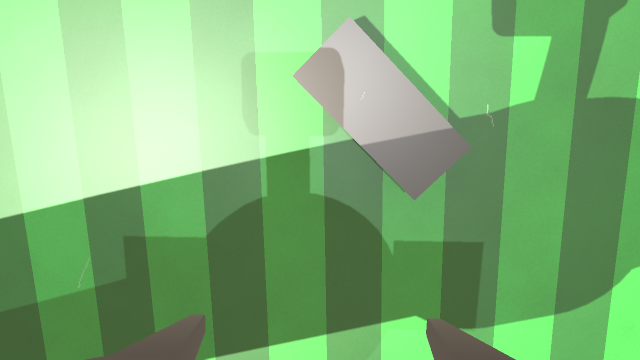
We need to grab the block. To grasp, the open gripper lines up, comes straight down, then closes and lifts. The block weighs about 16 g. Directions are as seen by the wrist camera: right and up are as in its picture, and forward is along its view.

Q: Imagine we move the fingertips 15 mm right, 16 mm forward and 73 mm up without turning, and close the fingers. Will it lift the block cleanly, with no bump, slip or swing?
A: Yes

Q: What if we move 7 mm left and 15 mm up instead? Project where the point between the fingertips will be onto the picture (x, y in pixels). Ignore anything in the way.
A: (291, 271)

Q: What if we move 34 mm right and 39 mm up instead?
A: (436, 184)

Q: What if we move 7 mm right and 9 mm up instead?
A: (340, 290)

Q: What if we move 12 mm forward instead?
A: (316, 311)
